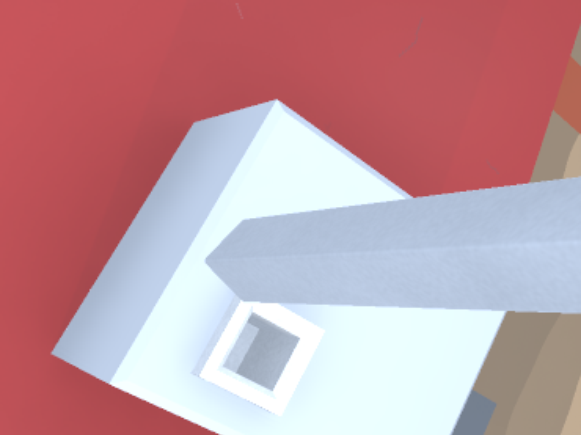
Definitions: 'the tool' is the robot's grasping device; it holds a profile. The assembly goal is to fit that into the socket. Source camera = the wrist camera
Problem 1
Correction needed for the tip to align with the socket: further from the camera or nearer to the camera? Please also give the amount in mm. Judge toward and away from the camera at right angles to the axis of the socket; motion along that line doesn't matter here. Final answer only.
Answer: further, 12 mm
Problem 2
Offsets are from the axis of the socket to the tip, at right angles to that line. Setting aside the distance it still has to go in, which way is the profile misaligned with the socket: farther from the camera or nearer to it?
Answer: Nearer
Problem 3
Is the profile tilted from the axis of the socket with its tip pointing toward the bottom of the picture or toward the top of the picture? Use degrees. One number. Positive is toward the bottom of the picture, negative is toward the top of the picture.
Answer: 3
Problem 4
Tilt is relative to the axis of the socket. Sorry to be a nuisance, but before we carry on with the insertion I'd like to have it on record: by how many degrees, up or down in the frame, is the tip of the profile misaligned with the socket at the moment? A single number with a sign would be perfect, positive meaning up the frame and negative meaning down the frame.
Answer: -3°
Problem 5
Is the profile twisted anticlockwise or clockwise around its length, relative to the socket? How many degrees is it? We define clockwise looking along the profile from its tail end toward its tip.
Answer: clockwise, 15°
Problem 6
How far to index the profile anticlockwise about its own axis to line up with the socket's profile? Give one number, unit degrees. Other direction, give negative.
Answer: 15
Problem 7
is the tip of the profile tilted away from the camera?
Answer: no
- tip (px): [245, 260]
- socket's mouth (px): [264, 352]
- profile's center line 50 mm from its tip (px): [428, 252]
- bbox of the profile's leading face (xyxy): [202, 217, 284, 304]
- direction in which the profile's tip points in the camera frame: [-0.66, 0.05, 0.75]
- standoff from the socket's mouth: 11 mm
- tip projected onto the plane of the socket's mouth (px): [219, 258]
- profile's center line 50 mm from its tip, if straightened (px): [408, 272]
